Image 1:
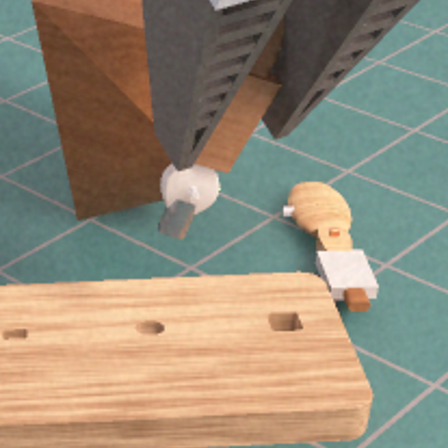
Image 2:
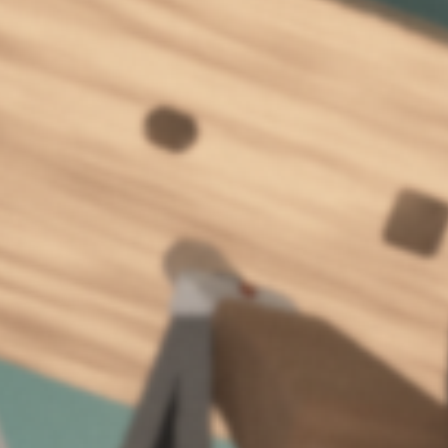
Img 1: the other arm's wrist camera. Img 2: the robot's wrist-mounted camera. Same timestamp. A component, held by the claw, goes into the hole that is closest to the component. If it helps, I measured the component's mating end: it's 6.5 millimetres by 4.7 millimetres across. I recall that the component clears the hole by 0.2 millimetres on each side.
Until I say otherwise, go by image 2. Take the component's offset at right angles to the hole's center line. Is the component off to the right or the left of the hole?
It's off to the right.
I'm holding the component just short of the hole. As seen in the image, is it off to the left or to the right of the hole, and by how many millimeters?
To the right, 1.2 mm
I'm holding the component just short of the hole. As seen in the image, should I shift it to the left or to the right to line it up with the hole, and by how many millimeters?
To the left, 1.2 mm
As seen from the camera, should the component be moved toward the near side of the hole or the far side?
near
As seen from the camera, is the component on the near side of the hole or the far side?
far
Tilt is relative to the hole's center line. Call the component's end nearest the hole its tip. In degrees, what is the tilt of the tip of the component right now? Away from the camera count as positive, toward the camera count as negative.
-3°
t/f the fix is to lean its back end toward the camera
true
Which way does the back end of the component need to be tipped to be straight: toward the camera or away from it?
The back end needs to be tipped toward the camera.
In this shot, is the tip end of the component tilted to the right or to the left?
It's tilted to the left.
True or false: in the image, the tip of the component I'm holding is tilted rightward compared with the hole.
False
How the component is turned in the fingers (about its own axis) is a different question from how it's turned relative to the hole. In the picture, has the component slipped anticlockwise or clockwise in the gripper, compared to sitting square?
clockwise
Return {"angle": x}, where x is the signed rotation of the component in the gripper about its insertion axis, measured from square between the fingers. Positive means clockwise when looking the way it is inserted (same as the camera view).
{"angle": 22}
